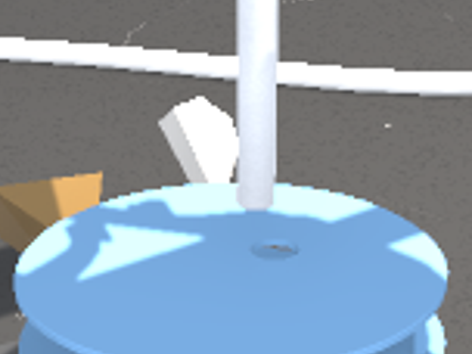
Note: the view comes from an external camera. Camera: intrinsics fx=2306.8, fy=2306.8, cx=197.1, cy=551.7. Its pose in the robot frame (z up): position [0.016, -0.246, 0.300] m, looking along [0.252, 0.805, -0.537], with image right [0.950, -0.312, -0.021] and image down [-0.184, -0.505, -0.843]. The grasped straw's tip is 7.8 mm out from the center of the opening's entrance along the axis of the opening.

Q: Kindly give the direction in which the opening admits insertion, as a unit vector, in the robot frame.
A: [0.00, 0.00, -1.00]
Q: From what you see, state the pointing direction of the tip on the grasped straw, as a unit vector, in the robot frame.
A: [-0.02, -0.01, -1.00]
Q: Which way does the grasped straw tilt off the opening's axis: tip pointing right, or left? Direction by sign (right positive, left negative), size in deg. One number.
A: -1
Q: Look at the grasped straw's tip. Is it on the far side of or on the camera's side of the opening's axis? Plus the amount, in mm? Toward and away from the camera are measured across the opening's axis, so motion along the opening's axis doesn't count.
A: Far side, 7.5 mm
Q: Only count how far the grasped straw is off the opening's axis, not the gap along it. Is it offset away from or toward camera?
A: Away
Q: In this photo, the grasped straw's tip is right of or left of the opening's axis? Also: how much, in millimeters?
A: Left, 4.1 mm
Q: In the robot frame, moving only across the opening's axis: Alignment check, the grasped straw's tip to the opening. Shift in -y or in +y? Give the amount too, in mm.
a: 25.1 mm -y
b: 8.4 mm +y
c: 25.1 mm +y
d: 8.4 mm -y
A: d
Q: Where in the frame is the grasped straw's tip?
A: (255, 202)
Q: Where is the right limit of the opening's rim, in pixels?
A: (299, 248)
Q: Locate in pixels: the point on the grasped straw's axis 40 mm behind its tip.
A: (257, 26)
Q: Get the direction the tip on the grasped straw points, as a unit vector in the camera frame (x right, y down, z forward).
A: [0.00, 0.85, 0.52]
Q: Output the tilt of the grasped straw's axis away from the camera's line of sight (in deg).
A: 67 degrees
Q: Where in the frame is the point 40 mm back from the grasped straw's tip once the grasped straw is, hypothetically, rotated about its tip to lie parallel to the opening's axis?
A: (254, 27)
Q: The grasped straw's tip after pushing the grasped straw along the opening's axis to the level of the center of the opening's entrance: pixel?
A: (256, 234)
